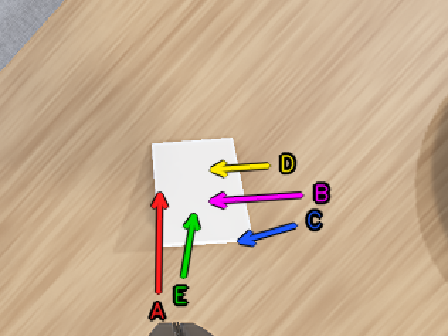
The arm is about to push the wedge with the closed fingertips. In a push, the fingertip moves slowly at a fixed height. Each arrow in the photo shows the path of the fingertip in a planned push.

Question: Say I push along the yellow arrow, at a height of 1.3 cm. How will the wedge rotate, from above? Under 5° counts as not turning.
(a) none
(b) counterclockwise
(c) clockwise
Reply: b

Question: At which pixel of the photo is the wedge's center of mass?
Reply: (198, 201)
